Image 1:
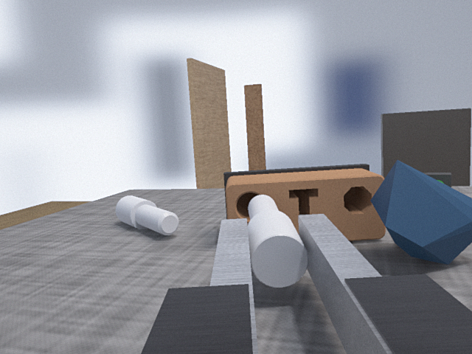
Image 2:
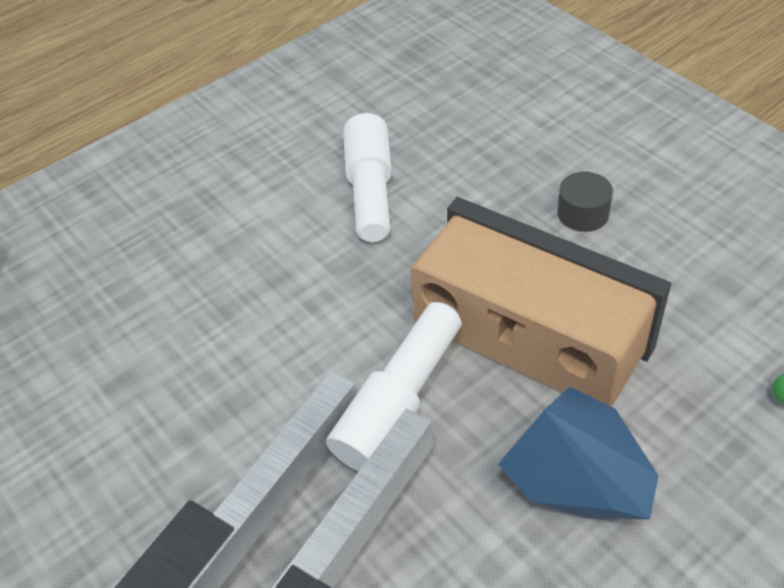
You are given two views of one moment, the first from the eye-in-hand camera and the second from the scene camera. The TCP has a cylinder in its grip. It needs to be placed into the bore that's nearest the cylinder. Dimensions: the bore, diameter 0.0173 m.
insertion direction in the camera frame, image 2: [0.55, -0.66, 0.52]
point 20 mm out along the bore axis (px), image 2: (414, 331)
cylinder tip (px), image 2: (446, 312)
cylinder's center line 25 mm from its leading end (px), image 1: (266, 220)
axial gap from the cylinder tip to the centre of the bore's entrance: 5 mm
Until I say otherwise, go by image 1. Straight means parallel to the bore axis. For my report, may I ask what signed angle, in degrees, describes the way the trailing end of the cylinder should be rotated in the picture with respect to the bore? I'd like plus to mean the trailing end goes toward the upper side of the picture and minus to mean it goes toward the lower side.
+5°
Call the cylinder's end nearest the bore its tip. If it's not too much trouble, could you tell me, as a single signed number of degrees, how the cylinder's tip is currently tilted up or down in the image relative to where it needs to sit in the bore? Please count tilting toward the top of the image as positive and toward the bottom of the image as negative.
+5°
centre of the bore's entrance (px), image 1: (250, 206)
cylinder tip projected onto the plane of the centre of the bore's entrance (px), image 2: (452, 305)
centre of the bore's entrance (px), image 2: (438, 299)
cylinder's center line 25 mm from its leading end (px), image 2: (417, 356)
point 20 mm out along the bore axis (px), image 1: (251, 214)
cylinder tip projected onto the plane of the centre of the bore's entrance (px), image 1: (261, 205)
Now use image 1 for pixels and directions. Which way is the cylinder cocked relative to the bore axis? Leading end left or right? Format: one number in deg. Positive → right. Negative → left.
-2
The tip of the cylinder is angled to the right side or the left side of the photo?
It is angled to the left side.
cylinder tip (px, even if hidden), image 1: (261, 207)
